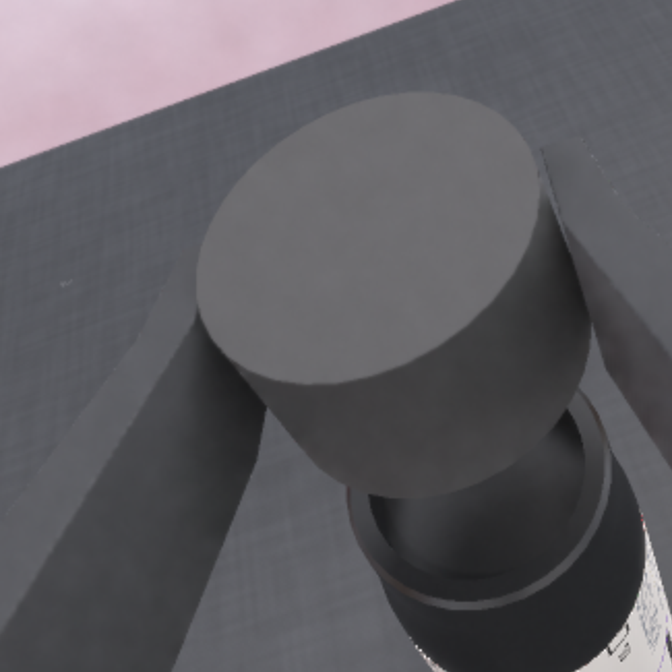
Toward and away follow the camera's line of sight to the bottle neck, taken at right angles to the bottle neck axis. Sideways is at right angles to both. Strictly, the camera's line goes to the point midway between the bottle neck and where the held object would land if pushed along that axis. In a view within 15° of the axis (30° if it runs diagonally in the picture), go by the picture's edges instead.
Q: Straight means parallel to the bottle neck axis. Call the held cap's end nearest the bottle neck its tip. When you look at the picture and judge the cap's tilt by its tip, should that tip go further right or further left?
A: The tip should go further left.

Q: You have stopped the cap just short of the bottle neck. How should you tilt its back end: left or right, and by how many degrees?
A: Right, 3°

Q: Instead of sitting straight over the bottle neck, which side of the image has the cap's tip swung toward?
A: Right

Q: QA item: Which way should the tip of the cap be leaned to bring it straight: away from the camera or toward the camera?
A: The tip should be leaned 2° away from the camera.

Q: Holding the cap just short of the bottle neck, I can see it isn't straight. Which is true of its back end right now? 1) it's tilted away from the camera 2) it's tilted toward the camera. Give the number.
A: 1

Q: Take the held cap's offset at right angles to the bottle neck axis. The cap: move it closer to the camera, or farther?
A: Closer

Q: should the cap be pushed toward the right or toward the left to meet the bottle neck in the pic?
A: toward the left

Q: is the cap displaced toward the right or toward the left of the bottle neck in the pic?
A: toward the right

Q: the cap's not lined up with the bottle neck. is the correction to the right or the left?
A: to the left
